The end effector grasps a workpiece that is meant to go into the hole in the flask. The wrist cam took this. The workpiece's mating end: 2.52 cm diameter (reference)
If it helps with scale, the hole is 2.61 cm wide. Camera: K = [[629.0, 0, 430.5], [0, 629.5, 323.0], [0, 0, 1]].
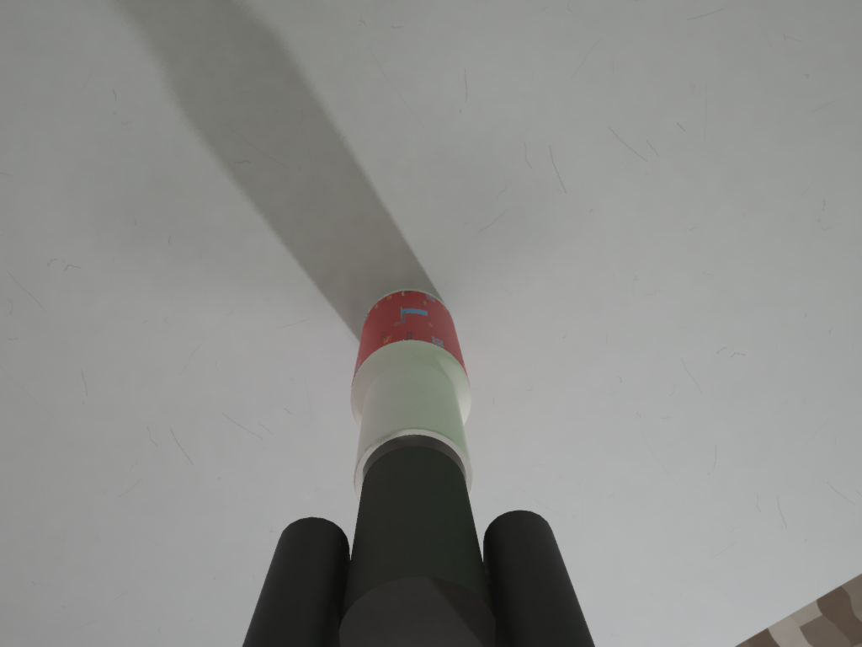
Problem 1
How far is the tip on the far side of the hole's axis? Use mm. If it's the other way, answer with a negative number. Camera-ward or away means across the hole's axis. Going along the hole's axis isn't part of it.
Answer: -4.2
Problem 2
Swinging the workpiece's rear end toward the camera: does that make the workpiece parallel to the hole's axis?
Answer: yes
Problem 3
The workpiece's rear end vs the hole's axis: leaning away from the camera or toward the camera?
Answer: away
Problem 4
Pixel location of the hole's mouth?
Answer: (413, 482)
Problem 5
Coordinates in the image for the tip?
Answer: (414, 491)
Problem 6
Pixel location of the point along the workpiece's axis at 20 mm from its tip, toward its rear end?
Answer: (415, 551)
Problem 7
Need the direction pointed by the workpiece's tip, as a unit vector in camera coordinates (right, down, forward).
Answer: [-0.04, -0.35, 0.93]
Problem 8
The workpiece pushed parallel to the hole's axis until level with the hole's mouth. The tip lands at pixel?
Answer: (413, 466)
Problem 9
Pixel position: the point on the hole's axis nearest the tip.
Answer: (414, 507)
